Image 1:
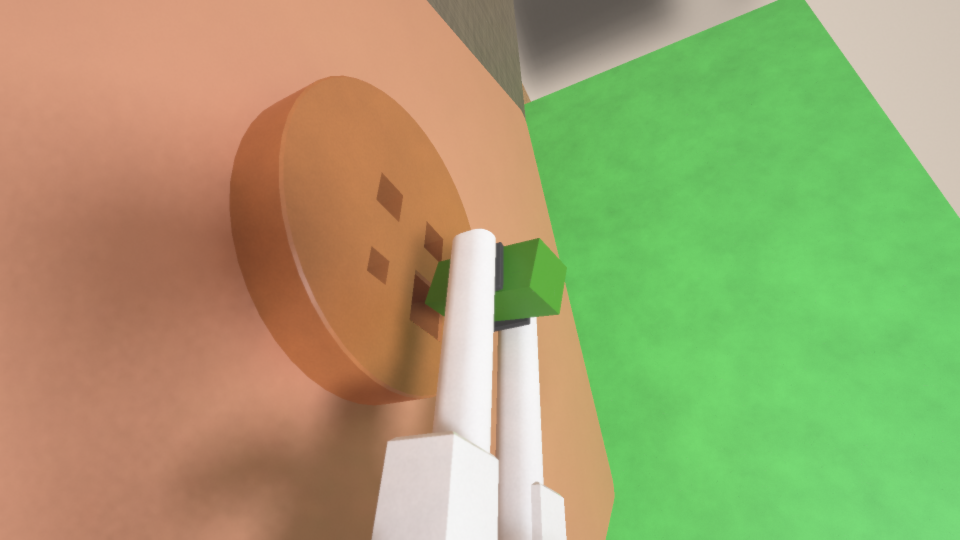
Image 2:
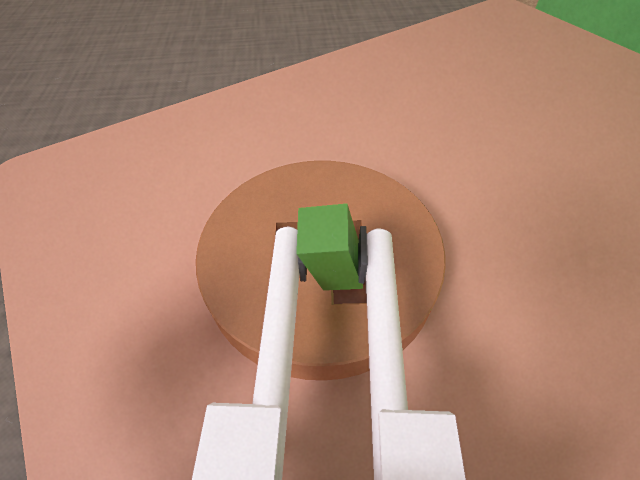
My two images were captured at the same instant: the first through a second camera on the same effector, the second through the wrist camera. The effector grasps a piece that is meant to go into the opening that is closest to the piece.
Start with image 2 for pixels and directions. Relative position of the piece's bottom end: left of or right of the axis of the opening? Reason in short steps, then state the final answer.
Tip at [342, 270], opening at [354, 283]
Gap along the axis ≈ 11.5 mm
Pushed straight in, it lands at [341, 284]
Its miss has a component of 12.1 px left
Scale that way ≈ 2.25 px/mm
Offset = 12.1 / 2.25 = 5.4 mm
Answer: left
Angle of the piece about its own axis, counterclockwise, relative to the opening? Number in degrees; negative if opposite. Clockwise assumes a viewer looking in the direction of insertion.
-4
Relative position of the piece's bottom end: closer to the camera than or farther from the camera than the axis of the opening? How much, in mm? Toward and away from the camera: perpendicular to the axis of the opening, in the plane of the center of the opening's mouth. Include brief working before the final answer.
Image 2: tip at [342, 270], opening at [354, 283]
Image 1: tip at [447, 293], opening at [428, 306]
Let g be the gap along the axis, d the offset away from image 2's camera, and s the offset to the right in image 2
s ≈ -5.4 mm
In image 2 it looks 4.7 mm out along the axis: 0.51 g + 0.86 d + 0.03 s = 4.7
In image 1 it looks 7.6 mm out along the axis: 0.87 g + 0.33 d + 0.37 s = 7.6
Solving: g = 11.5 mm, d = -1.1 mm
Answer: closer, 1.1 mm
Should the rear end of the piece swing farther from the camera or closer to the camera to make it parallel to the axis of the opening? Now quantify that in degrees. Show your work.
Tip at [342, 270]
30 mm back along its center line: [329, 242]
If it were straight, that would be at [345, 225]
The difference has a component of 15.9 px closer to the camera
At about 2.24 px/mm, that's 15.9 / 2.24 = 7.1 mm
Its rear end leans asin(7.1 / 30) = 14° that way, so its tip points farther from the camera
Answer: farther, 14 degrees
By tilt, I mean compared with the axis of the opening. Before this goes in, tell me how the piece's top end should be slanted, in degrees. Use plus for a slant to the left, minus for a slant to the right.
-10°
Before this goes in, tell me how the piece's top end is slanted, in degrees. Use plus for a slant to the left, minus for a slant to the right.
+10°
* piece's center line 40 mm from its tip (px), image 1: [544, 277]
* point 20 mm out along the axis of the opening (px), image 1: [475, 294]
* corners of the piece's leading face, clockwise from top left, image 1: [438, 261], [467, 285], [456, 325], [424, 303]
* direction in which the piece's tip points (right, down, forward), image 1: [-0.76, 0.15, 0.63]
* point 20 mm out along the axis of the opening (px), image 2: [356, 258]
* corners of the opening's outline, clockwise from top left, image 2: [331, 266], [372, 264], [377, 301], [333, 302]
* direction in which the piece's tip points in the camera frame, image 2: [0.21, 0.40, 0.89]
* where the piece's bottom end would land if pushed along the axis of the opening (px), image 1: [420, 300]
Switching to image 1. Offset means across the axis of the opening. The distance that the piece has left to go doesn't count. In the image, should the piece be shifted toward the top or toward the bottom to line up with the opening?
Toward the bottom
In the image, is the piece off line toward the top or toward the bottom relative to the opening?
Toward the top
